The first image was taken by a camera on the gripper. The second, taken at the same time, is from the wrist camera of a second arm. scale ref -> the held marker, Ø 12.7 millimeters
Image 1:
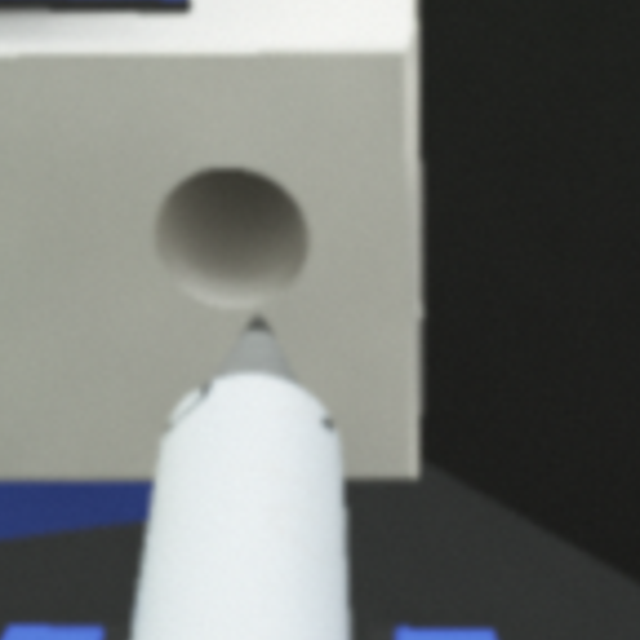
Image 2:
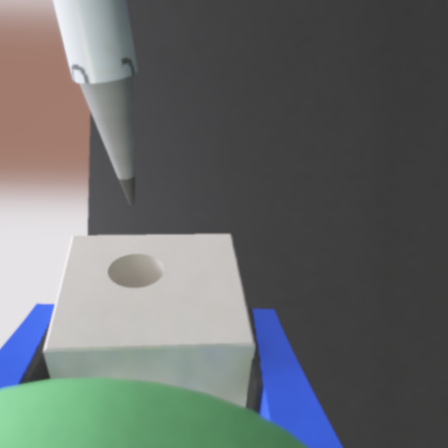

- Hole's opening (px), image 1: [231, 238]
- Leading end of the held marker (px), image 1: [258, 322]
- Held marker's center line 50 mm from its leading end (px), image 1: [243, 605]
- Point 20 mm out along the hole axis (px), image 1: [210, 343]
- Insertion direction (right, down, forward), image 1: [0.01, -0.55, 0.83]
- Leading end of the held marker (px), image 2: [132, 204]
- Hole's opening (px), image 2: [135, 270]
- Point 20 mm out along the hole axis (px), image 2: [130, 198]
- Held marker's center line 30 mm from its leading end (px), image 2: [103, 62]
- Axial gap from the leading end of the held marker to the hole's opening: 16.4 mm
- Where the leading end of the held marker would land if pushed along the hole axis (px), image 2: [136, 261]
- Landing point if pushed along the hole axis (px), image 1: [272, 237]
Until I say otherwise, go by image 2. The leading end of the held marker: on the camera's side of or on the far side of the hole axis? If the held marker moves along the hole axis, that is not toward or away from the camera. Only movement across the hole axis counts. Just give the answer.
Far side
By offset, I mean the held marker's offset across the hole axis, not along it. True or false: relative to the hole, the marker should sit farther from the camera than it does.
False
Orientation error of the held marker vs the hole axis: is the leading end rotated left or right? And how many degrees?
Right, 7°
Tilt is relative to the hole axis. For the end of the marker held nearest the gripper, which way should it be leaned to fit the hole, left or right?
right
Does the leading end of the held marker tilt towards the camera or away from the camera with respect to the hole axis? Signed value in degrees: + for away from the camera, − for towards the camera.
-4
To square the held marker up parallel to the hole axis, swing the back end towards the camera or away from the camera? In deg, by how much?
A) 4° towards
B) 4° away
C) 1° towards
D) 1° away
A
